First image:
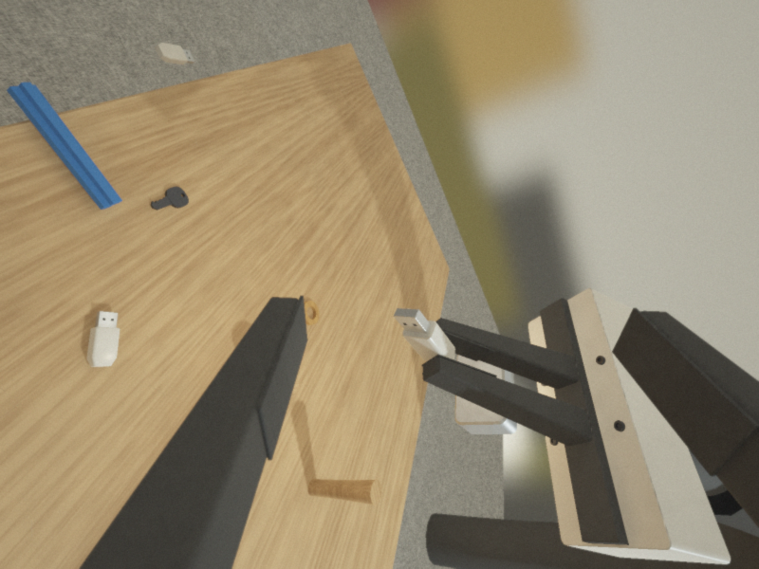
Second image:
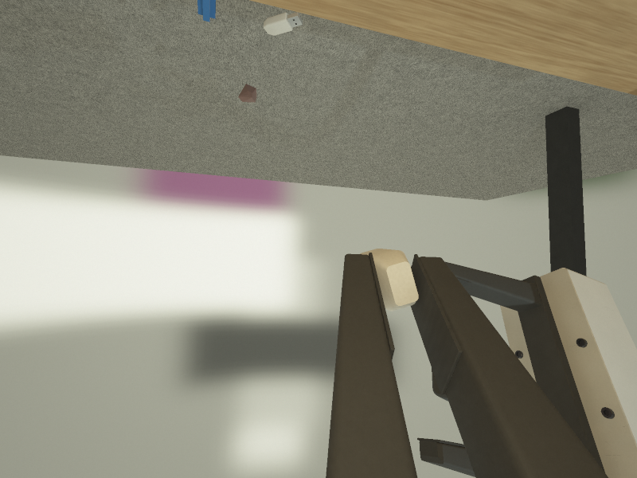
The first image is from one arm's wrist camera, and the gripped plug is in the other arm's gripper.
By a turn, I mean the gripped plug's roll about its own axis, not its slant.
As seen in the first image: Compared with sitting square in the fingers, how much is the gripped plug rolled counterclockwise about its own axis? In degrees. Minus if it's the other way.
-17
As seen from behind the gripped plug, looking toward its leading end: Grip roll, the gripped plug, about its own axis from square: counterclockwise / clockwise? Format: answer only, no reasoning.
Counterclockwise
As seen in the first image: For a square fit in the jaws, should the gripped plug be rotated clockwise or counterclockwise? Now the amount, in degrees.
Counterclockwise, 17°
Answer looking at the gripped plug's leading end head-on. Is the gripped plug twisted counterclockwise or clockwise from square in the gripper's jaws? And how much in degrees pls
Clockwise, 17°
